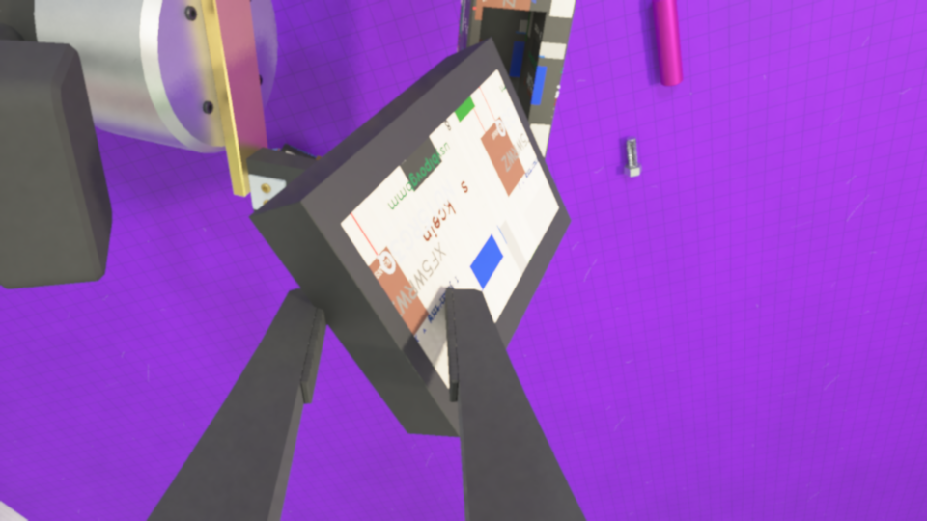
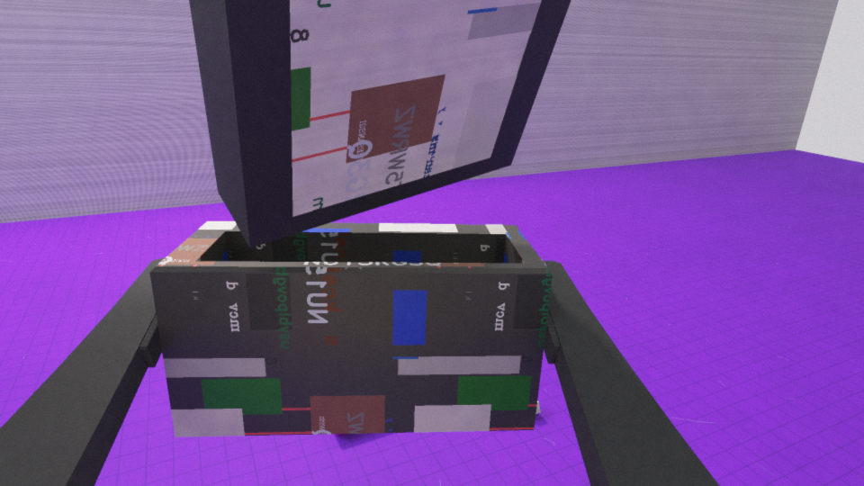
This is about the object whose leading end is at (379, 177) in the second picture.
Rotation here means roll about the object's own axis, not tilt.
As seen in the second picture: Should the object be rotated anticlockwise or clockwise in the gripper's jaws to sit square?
Clockwise

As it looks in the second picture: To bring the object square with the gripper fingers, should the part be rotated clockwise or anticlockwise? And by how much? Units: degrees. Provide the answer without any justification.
Clockwise, 32.8°
